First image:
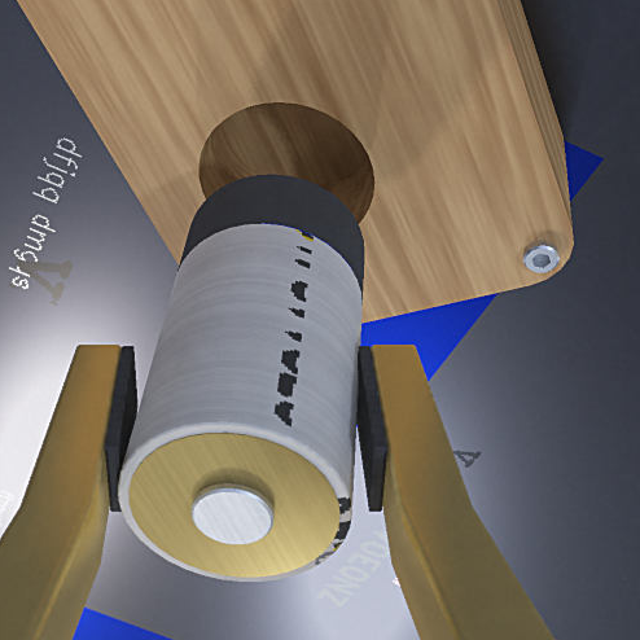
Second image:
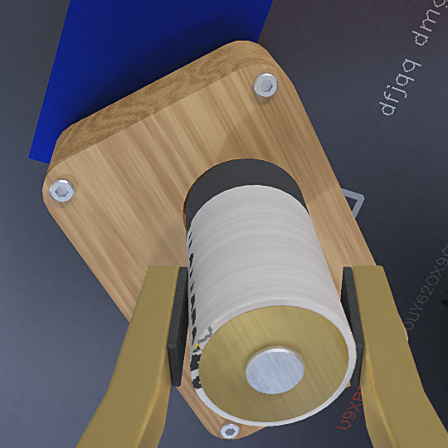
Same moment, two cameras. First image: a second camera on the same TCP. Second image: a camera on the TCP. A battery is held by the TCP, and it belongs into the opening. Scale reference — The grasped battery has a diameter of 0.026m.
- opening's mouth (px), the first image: [285, 180]
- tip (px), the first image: [275, 249]
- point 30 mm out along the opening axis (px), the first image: [252, 311]
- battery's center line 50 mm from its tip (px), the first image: [233, 509]
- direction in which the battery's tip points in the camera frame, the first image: [0.12, -0.61, 0.78]
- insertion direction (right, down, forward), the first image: [0.17, -0.65, 0.74]
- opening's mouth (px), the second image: [240, 212]
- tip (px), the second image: [245, 212]
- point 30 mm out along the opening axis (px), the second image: [260, 277]
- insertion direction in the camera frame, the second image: [-0.17, -0.44, 0.88]
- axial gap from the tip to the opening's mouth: 10.5 mm
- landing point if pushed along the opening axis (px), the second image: [238, 193]
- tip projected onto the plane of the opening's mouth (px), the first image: [286, 207]
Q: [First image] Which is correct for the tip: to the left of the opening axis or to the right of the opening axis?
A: right
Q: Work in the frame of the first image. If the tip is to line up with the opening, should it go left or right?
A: left
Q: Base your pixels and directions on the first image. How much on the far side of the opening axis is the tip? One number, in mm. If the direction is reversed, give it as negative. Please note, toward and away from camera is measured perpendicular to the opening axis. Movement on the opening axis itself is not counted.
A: 4.9
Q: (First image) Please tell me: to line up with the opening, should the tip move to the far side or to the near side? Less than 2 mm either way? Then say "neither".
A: near side
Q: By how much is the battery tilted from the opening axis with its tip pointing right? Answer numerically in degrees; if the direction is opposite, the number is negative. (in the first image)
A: -2
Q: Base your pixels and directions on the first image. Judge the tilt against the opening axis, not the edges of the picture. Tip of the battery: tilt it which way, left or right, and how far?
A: 2° to the right
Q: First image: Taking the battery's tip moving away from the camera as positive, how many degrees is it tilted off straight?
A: 4°
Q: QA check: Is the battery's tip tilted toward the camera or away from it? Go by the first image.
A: The tip is tilted 4° away from the camera.
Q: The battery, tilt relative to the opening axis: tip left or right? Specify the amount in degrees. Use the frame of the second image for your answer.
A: right, 4°
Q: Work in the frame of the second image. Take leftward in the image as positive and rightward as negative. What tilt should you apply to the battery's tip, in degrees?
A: 4°
